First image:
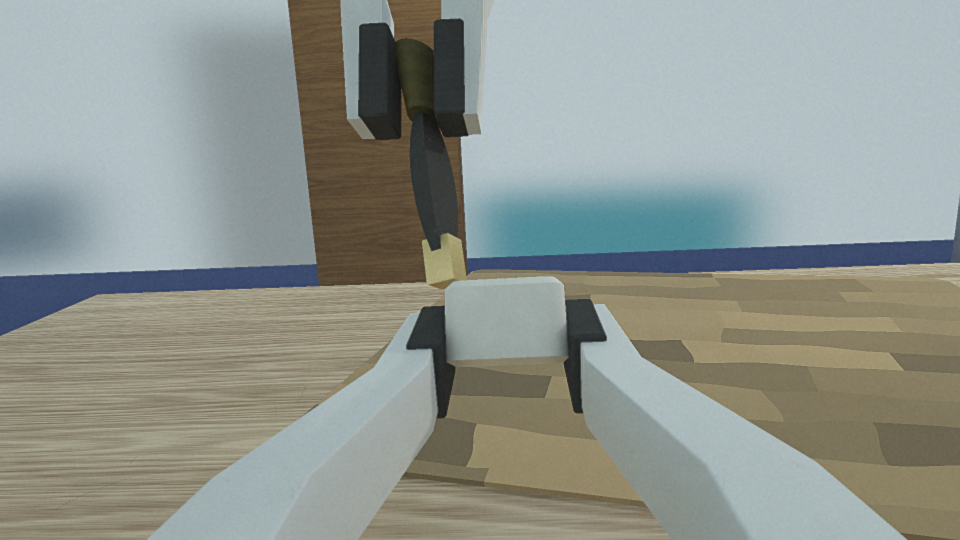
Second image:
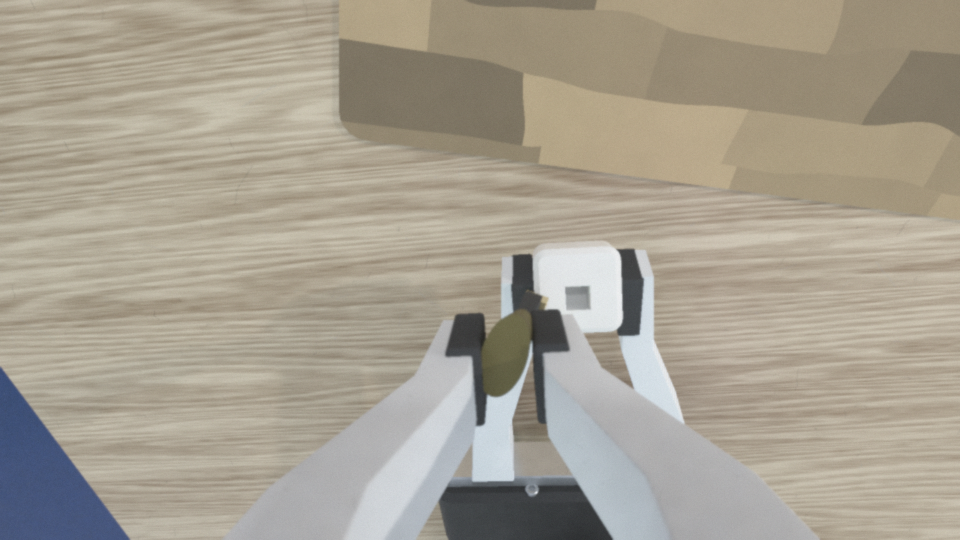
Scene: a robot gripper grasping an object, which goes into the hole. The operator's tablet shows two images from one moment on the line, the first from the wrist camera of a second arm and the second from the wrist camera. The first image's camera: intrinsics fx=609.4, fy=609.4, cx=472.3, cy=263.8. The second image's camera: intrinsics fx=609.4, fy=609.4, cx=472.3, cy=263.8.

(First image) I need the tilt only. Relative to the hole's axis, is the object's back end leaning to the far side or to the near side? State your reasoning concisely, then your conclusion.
Tip at (447, 284)
50 mm back along its center line: (421, 82)
If it were straight, that would be at (441, 74)
The difference has a component of 6.2 px to the far side
At about 2.22 px/mm, that's 6.2 / 2.22 = 2.8 mm
Its back end leans asin(2.8 / 50) = 3° that way, so its tip points to the near side
Final answer: Far side
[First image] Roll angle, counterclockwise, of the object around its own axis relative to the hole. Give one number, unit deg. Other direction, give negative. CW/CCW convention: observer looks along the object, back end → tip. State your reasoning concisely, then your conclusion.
Across its tip, its midline runs from (434, 287) to (460, 280)
Matched to the hole, that would run from (432, 286) to (462, 281)
So it's rolled about 21° clockwise
Final answer: -21
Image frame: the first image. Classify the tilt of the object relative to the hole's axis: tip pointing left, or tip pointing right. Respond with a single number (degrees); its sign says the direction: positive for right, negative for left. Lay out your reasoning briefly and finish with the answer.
Tip at (447, 284)
50 mm back along its center line: (421, 82)
If it were straight, that would be at (441, 74)
The difference has a component of 21.7 px left
At about 4.24 px/mm, that's 21.7 / 4.24 = 5.1 mm
Its back end leans asin(5.1 / 50) = 6° that way, so its tip points right
Final answer: 6
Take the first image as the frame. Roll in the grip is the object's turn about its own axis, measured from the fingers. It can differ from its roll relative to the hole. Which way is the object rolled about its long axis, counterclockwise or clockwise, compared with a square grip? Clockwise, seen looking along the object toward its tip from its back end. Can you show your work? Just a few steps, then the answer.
Across its tip, its midline runs from (434, 287) to (460, 280)
Square in the fingers, that would run from (432, 286) to (462, 281)
So it's rolled about 21° clockwise
Final answer: Clockwise
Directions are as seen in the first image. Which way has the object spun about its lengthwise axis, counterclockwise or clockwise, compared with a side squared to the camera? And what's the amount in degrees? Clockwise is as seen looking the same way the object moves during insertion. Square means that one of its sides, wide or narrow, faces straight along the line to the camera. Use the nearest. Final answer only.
26° clockwise
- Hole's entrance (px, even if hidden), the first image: (503, 286)
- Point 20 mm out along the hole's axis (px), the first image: (499, 198)
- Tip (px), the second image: (534, 304)
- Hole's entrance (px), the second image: (577, 298)
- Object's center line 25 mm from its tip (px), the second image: (524, 322)
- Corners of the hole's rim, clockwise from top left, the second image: (565, 287), (589, 286), (590, 309), (566, 310)
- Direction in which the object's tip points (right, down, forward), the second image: [0.20, -0.11, 0.97]
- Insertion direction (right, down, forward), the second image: [0.09, -0.15, 0.98]
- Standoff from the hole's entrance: 0.9 mm
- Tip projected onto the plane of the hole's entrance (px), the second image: (534, 303)
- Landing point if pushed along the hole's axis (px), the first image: (447, 288)
